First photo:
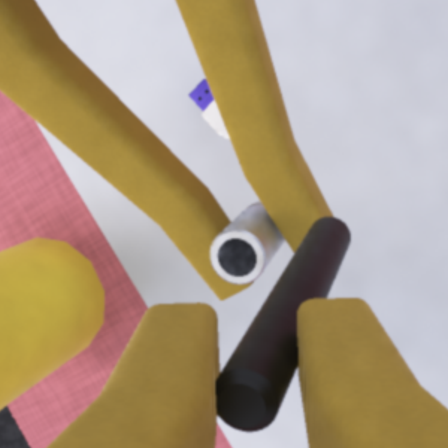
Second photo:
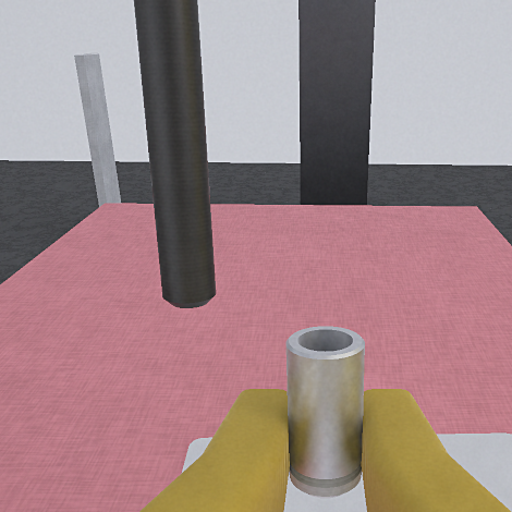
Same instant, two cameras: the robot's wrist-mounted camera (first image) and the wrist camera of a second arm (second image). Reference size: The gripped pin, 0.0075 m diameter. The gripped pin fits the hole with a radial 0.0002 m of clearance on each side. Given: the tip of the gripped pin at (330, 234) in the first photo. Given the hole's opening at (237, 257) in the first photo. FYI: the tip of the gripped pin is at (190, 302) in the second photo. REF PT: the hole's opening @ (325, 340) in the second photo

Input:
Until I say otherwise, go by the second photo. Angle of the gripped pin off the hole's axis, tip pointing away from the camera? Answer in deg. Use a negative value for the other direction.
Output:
-0.6
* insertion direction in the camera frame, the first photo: [0.25, -0.25, 0.94]
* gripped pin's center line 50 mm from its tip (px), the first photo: (266, 358)
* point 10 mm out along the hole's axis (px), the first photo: (222, 274)

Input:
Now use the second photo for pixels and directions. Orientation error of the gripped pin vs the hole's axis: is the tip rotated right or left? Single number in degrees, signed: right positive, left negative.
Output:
-0.4

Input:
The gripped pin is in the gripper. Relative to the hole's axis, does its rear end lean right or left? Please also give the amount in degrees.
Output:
right, 0.4°
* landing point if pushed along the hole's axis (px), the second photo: (192, 330)
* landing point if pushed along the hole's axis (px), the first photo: (334, 228)
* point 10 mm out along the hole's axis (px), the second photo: (325, 271)
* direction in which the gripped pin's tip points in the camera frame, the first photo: [0.25, -0.26, 0.93]

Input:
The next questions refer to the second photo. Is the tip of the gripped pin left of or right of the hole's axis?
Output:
left

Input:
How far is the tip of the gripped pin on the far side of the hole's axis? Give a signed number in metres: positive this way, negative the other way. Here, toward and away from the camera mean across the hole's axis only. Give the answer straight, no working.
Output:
+0.006

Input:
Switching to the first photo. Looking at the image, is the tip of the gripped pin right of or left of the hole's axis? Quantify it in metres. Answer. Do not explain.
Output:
right, 0.018 m

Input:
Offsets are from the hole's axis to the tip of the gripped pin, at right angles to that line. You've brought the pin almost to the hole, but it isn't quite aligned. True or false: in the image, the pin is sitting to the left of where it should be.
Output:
False

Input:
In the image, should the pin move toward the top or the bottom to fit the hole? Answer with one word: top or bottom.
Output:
bottom

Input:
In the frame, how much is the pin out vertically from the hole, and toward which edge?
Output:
7 mm, toward the top edge
